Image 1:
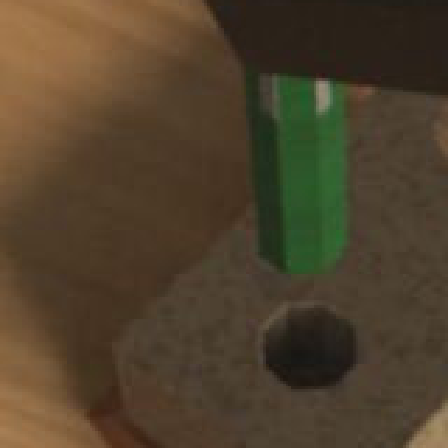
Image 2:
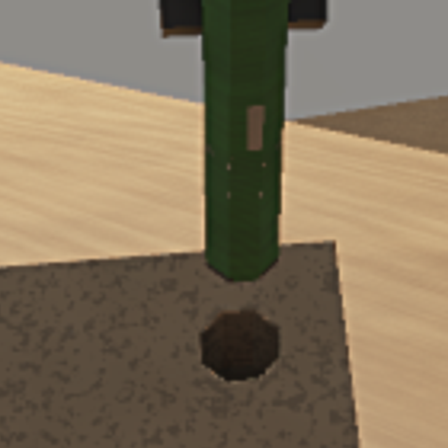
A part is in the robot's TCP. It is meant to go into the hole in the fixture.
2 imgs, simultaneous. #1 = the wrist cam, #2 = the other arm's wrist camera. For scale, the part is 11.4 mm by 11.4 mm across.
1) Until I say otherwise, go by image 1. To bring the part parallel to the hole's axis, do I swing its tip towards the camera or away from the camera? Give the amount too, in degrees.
0°
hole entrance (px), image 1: [308, 345]
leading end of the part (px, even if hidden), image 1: [302, 240]
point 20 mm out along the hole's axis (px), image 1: [303, 268]
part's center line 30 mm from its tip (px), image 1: [294, 97]
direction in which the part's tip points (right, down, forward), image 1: [0.11, 0.70, 0.71]
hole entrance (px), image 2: [240, 344]
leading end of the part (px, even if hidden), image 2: [241, 254]
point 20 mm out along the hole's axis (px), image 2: [241, 277]
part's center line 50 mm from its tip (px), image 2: [244, 44]
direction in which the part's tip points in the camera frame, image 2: [-0.12, 0.73, 0.68]
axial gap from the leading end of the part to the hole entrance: 26.5 mm
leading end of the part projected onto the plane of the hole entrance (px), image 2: [240, 345]
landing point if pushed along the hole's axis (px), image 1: [308, 345]
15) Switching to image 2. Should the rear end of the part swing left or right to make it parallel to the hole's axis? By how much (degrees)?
0°
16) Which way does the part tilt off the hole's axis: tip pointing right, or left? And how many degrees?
0°
